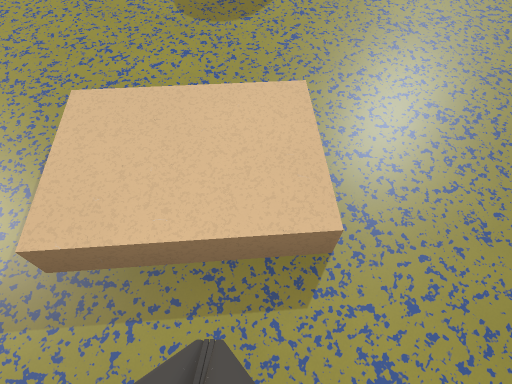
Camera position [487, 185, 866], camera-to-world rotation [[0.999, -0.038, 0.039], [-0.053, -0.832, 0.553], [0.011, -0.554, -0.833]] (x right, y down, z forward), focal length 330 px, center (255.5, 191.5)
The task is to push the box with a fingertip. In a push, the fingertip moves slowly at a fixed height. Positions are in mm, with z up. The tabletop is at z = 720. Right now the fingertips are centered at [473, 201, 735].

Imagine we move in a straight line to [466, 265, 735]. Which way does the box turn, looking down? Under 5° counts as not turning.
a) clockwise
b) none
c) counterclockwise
b

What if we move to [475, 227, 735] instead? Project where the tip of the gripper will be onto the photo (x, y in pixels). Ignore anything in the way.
[216, 287]

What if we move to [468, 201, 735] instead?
[194, 361]
